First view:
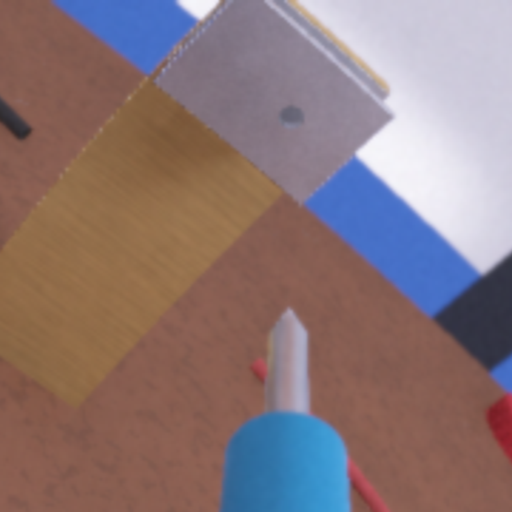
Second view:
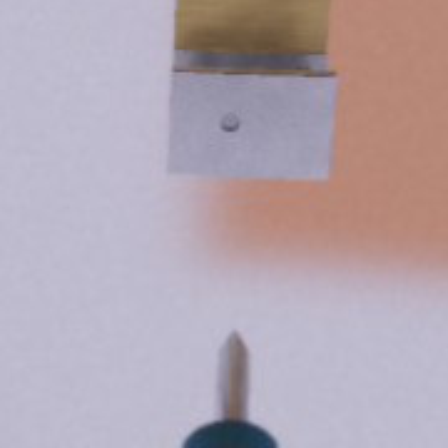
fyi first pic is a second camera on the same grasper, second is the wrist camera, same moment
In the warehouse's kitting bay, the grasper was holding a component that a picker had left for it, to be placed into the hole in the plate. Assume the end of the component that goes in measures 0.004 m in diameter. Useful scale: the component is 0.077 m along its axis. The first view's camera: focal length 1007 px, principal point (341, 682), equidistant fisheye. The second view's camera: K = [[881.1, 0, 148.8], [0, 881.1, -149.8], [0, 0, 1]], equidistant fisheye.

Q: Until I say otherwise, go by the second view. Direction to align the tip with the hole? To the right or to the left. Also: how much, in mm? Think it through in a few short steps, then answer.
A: Tip at (234, 331), hole at (229, 123)
Gap along the axis ≈ 86.8 mm
Pushed straight in, it lands at (227, 124)
Its miss has a component of 2.4 px to the left
Scale that way ≈ 4.44 px/mm
Offset = 2.4 / 4.44 = 0.5 mm
Answer: 0.5 mm right

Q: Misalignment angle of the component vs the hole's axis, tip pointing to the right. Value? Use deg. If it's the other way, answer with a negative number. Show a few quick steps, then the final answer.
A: Tip at (234, 331)
20 mm back along its center line: (231, 415)
If it were straight, that would be at (236, 420)
The difference has a component of 5.0 px to the left
At about 8.86 px/mm, that's 5.0 / 8.86 = 0.6 mm
Its rear end leans asin(0.6 / 20) = 2° that way, so its tip points to the right
Answer: +2
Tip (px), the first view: (288, 311)
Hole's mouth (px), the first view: (291, 117)
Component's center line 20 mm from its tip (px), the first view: (286, 411)
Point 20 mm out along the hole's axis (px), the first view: (290, 145)
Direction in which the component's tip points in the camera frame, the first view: [-0.03, -0.76, 0.65]
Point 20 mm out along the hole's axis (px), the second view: (231, 154)
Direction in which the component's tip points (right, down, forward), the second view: [0.10, 0.01, 0.99]
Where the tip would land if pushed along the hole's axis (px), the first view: (295, 117)

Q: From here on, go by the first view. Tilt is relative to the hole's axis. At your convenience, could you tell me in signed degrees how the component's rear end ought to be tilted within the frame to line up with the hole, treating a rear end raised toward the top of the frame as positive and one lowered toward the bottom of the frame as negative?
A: +3°

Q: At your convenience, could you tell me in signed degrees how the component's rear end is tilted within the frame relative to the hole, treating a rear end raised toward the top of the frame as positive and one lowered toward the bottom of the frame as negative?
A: -3°
